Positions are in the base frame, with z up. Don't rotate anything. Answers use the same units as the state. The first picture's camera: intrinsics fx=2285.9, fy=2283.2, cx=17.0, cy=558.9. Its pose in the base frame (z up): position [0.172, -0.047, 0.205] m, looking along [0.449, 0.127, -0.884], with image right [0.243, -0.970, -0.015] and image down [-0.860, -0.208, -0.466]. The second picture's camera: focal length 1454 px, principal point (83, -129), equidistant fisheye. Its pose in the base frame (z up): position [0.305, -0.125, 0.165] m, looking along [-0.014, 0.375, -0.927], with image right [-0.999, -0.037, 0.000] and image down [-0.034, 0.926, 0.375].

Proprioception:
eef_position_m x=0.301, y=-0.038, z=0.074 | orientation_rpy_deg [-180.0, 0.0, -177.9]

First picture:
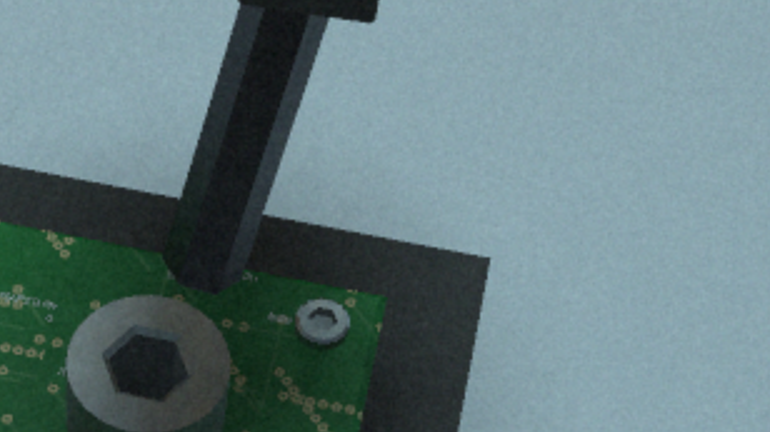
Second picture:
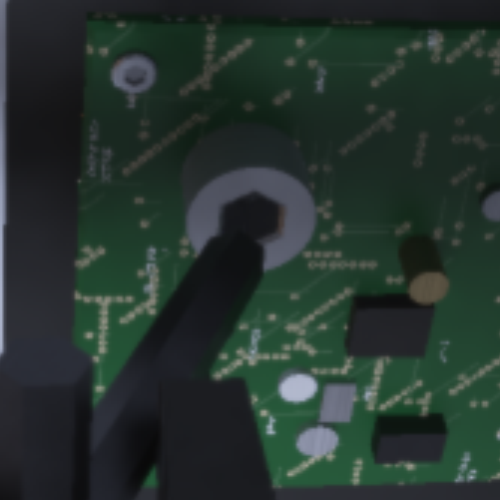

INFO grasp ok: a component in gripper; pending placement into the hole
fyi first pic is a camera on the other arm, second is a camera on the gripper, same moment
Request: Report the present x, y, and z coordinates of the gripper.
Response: x=0.301, y=-0.038, z=0.074
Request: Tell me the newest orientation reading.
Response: [-180.0, 0.0, -177.9]
